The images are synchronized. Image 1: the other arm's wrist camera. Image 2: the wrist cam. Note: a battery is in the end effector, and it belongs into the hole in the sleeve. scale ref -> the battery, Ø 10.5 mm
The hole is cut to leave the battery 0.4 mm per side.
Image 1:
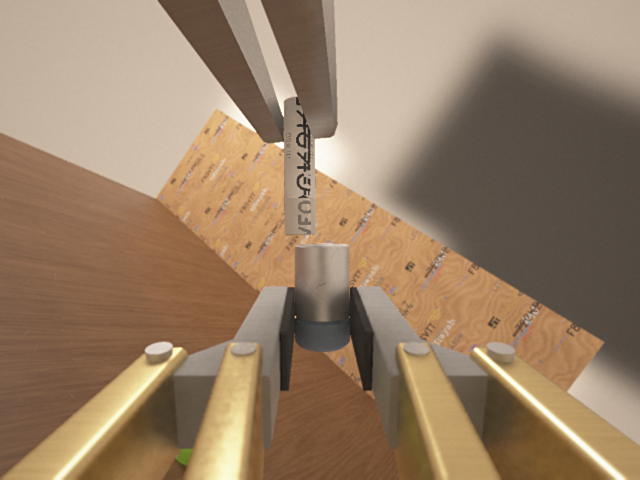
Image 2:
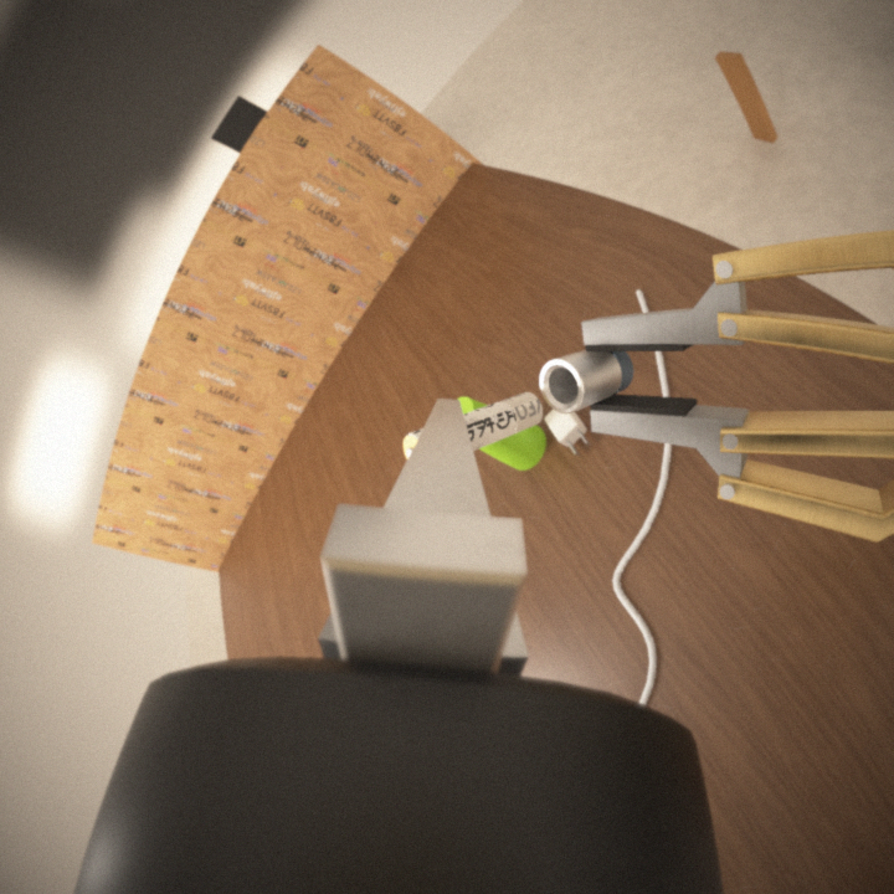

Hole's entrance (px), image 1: (321, 244)
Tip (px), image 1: (300, 235)
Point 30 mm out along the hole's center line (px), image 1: (321, 145)
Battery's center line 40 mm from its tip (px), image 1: (299, 113)
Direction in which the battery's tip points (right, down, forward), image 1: [0.01, 1.00, 0.03]
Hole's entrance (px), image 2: (560, 386)
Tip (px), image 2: (530, 408)
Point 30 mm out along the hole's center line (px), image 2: (486, 413)
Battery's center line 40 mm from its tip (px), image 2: (426, 448)
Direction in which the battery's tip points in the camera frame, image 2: [0.78, -0.31, 0.54]
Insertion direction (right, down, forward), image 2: [0.78, -0.31, 0.54]
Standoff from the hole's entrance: 0.0028 m
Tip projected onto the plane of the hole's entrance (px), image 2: (536, 406)
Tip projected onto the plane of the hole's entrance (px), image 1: (300, 243)
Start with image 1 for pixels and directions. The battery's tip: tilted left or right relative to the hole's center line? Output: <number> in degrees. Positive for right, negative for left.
0.0
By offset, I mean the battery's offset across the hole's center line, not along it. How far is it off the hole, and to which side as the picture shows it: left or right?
6.8 mm to the left
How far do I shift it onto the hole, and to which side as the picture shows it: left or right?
6.8 mm to the right
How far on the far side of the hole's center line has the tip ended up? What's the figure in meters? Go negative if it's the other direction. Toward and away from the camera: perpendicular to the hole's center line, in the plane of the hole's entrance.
0.0105
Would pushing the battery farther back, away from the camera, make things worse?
Yes
